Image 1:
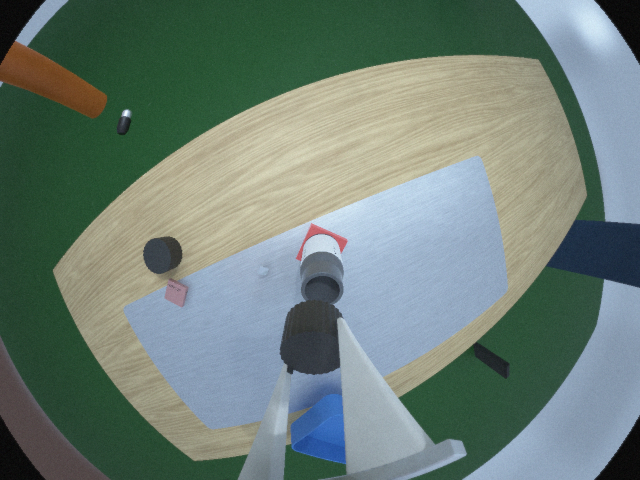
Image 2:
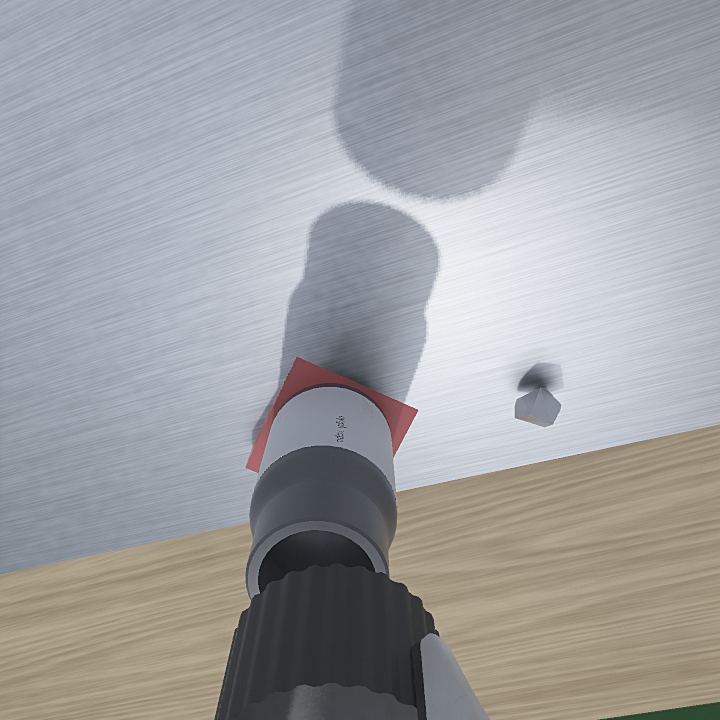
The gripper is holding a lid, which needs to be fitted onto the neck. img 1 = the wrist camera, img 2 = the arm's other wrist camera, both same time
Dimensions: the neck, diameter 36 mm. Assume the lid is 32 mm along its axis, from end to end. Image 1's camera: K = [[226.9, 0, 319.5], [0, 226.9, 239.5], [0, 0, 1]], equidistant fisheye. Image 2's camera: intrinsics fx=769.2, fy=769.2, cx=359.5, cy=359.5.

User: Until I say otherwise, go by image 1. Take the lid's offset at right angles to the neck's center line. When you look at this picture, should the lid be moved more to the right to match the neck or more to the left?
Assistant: right

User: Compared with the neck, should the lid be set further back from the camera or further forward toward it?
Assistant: Further forward

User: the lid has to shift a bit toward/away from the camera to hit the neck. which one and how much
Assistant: toward, 6.4 mm

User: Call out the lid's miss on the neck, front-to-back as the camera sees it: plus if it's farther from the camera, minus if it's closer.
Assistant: +6.4 mm
